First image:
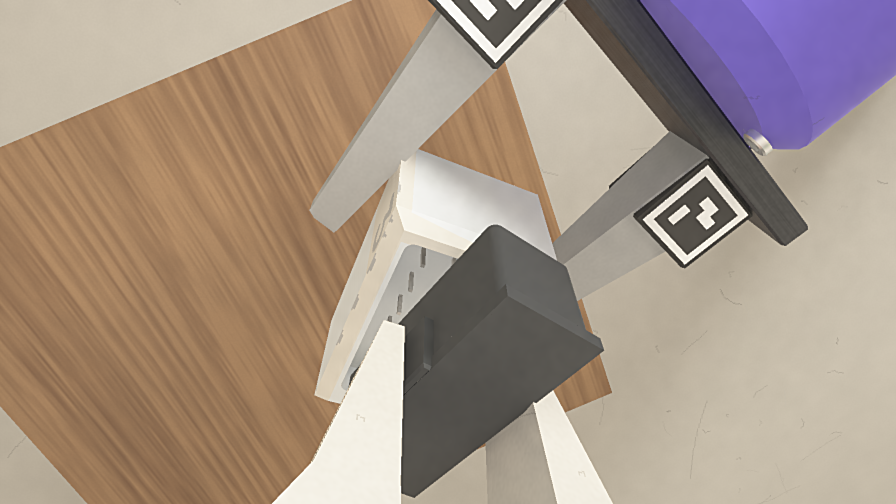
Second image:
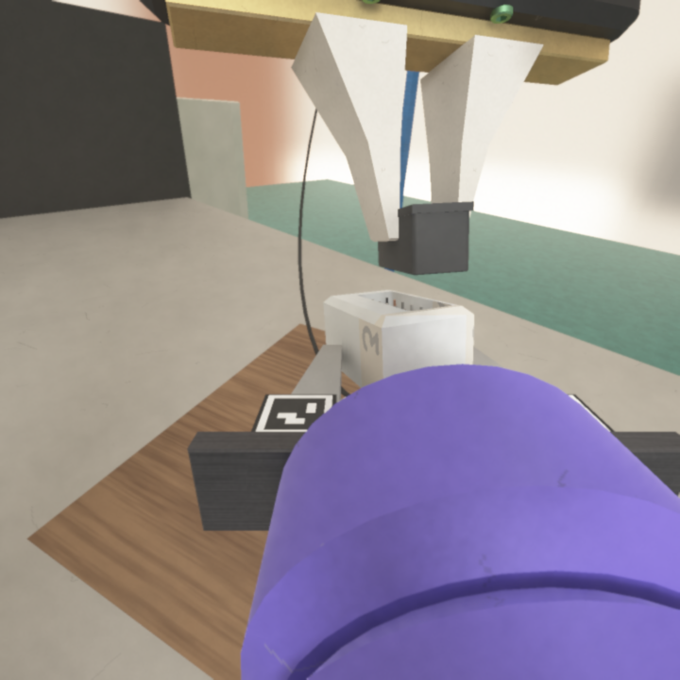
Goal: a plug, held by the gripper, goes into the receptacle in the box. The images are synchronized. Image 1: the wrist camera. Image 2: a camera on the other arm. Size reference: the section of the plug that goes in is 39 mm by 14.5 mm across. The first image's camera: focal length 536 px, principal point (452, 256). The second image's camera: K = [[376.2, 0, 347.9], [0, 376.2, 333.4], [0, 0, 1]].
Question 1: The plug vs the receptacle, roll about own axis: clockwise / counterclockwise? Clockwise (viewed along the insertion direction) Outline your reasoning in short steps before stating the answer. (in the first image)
Across its leading end, its midline runs from (411, 307) to (486, 346)
Matched to the receptacle, that would run from (406, 314) to (492, 339)
So it's rolled about 13° clockwise
Answer: Clockwise
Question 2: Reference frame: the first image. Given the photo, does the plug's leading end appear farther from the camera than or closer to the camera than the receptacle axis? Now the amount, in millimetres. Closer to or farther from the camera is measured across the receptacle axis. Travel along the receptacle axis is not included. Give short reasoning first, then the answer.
The first image: leading end at (450, 327), receptacle at (408, 334)
The second image: leading end at (416, 268), receptacle at (399, 299)
Let g be the gap along the axis, d the offset away from the first image's camera, and s the offset to the right in the first image
s ≈ 7.1 mm
In the first image it looks -1.4 mm out along the axis: 0.71 g + 0.7 d - 0.04 s = -1.4
In the second image it looks 8.9 mm out along the axis: 0.99 g + 0.1 d - 0.12 s = 8.9
Solving: g = 11.2 mm, d = -12.9 mm
Answer: Closer, 12.9 mm
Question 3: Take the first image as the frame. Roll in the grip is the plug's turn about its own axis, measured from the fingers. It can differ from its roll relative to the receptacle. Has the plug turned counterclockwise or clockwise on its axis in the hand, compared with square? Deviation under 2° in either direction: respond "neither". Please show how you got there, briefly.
Across its leading end, its midline runs from (411, 307) to (486, 346)
Square in the fingers, that would run from (407, 313) to (491, 340)
So it's rolled about 12° clockwise
Answer: Clockwise
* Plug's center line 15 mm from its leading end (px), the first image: (452, 407)
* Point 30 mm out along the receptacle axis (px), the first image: (398, 485)
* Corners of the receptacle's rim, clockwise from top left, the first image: (407, 241), (490, 269), (408, 406), (339, 388)
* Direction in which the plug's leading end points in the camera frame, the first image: [-0.02, -0.61, 0.80]
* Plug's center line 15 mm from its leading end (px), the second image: (415, 214)
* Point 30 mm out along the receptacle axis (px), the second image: (397, 205)
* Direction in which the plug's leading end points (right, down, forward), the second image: [0.06, 0.97, 0.24]
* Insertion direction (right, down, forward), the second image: [0.05, 0.97, 0.24]
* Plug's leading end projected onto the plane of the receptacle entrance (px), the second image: (416, 306)
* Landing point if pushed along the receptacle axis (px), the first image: (449, 281)
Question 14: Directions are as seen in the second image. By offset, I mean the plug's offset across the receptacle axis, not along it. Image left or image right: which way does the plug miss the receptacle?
Image right
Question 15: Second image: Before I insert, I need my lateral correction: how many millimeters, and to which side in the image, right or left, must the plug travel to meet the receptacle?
5.5 mm, left
